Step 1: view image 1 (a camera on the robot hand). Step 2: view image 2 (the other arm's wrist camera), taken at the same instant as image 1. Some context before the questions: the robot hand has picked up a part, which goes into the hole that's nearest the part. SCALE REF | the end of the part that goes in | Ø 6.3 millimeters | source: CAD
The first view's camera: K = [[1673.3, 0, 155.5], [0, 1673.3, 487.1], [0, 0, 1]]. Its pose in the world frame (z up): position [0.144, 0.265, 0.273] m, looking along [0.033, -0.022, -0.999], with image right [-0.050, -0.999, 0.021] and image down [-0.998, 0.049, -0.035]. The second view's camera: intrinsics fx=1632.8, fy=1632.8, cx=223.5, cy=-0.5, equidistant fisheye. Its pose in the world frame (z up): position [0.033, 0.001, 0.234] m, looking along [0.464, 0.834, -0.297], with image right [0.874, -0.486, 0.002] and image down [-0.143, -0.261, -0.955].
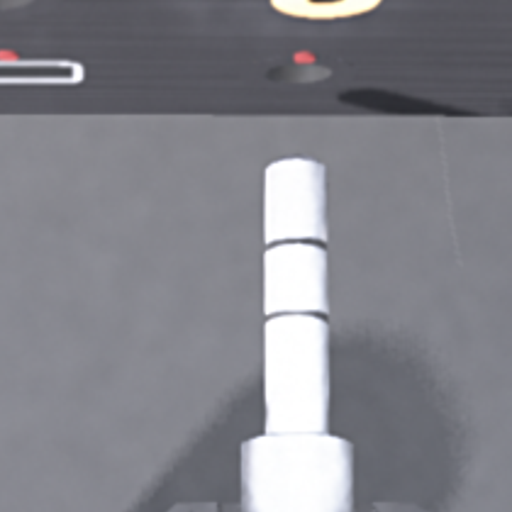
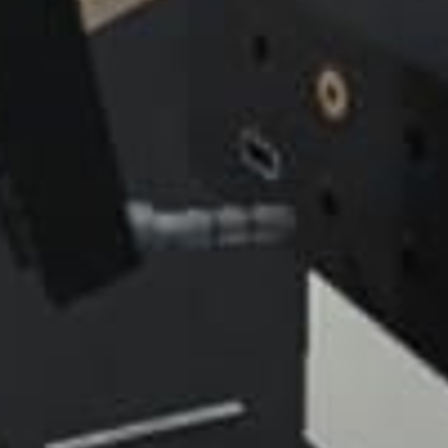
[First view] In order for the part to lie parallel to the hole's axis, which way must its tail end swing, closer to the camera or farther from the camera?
farther
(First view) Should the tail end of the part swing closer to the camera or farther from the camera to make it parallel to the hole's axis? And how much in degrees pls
farther, 7 degrees
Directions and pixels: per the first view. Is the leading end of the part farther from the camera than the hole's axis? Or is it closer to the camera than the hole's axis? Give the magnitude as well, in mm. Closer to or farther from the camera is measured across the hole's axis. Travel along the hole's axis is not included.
farther, 1.3 mm
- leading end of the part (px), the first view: (296, 162)
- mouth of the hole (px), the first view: (298, 73)
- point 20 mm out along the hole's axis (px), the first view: (298, 265)
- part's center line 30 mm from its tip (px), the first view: (296, 445)
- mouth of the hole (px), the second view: (329, 206)
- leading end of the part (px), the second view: (288, 221)
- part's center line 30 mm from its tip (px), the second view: (145, 231)
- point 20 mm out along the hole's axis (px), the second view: (237, 226)
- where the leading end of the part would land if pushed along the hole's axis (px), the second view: (329, 212)
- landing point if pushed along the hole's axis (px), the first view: (296, 76)
